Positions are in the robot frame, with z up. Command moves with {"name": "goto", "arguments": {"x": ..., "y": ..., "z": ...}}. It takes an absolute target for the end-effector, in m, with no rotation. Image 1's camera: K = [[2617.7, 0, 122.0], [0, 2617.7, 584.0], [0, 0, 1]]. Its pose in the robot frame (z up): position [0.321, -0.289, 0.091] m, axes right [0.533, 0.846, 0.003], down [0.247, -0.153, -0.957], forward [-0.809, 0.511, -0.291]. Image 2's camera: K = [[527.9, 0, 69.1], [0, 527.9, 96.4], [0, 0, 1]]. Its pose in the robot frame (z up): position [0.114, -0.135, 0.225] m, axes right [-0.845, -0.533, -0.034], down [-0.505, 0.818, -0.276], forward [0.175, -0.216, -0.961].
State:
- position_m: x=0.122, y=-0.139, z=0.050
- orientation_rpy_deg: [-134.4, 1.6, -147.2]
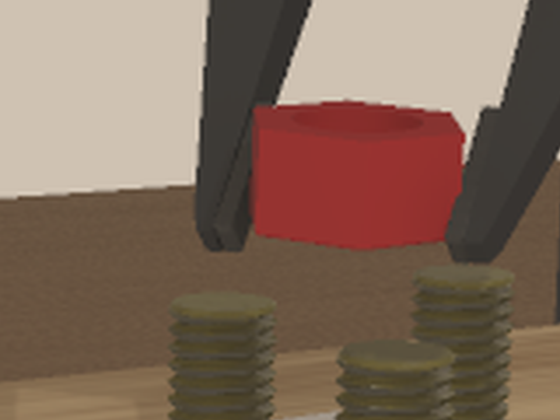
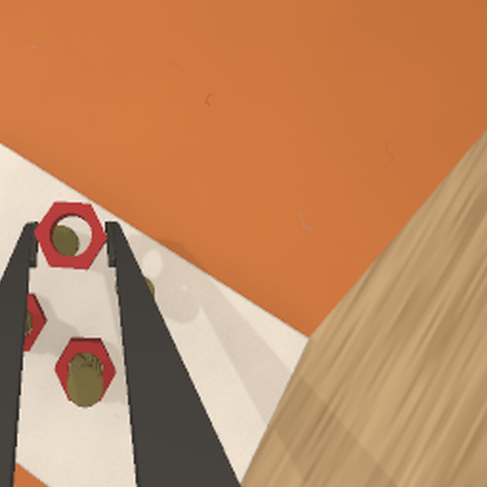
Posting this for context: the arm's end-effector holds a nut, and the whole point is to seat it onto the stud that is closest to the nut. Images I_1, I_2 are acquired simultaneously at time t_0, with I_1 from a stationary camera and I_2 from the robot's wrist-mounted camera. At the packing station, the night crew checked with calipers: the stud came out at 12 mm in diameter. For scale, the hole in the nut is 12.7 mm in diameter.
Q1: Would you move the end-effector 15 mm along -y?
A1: {"name": "goto", "arguments": {"x": 0.122, "y": -0.154, "z": 0.050}}
